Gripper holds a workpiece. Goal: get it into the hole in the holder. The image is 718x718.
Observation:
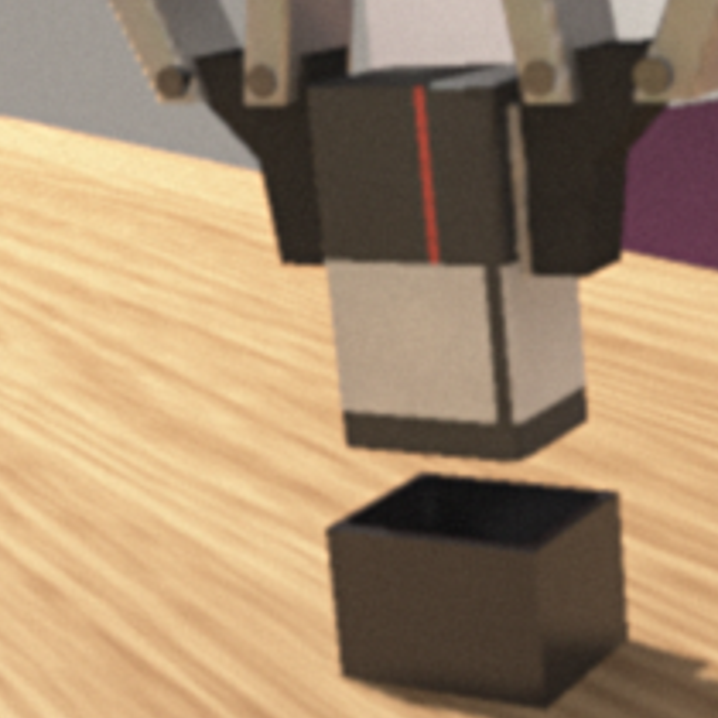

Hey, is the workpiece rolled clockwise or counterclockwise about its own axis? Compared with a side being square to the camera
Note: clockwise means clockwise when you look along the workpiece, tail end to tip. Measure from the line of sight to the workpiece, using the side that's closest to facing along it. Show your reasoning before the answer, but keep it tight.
Across its tip, its midline runs from (381, 426) to (558, 442)
Square to the camera, that would run from (365, 443) to (570, 425)
So it's rolled about 32° clockwise
Final answer: clockwise
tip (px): (467, 434)
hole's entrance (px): (473, 507)
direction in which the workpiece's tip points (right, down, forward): [0.07, 0.96, 0.26]
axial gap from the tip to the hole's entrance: 10.5 mm
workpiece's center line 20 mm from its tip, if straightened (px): (455, 290)
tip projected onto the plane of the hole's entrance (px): (474, 507)
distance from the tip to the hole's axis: 0.1 mm
